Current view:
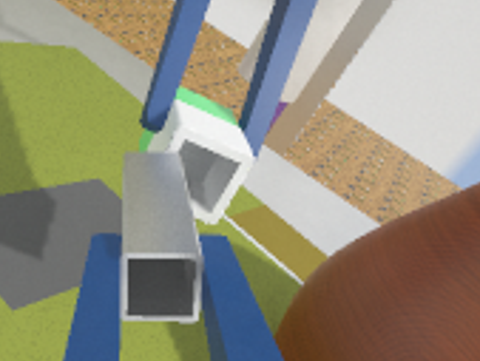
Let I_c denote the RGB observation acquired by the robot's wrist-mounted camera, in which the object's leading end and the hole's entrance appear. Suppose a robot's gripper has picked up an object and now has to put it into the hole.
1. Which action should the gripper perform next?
Tilt the object's tail end 3° away from the camera, pivoting on its tip. Twist it 25° clockwise, as seen from its tail end. Shift the object 12.2 mm right and 3.2 mm away from the camera. Then guide it straight in.
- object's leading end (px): (151, 178)
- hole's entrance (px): (198, 177)
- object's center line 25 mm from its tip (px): (154, 220)
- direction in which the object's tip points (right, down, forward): [0.03, -0.44, 0.90]
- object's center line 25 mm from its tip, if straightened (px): (156, 224)
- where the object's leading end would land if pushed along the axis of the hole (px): (151, 175)
